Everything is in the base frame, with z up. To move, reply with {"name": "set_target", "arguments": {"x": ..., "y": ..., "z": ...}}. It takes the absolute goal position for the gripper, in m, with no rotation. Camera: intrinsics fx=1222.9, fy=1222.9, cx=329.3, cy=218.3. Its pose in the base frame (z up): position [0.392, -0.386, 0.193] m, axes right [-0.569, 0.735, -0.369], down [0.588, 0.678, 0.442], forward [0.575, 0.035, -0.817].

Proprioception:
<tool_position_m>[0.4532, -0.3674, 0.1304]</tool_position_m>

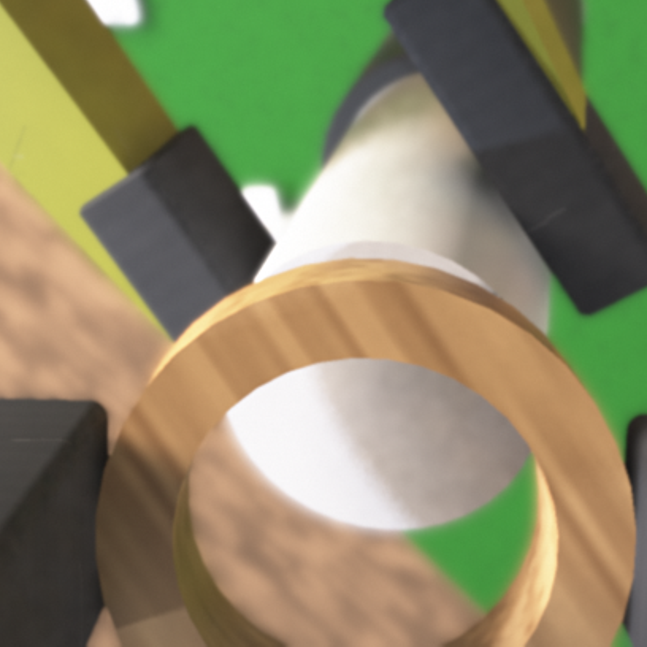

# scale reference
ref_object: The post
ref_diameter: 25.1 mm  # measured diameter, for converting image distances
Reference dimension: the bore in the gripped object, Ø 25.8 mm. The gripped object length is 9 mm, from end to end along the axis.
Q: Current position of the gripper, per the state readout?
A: [0.4532, -0.3674, 0.1304]

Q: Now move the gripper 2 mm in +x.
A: {"name": "set_target", "arguments": {"x": 0.4552, "y": -0.3674, "z": 0.1304}}

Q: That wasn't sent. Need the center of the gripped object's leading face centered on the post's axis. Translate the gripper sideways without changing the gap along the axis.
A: {"name": "set_target", "arguments": {"x": 0.4488, "y": -0.3710, "z": 0.1297}}
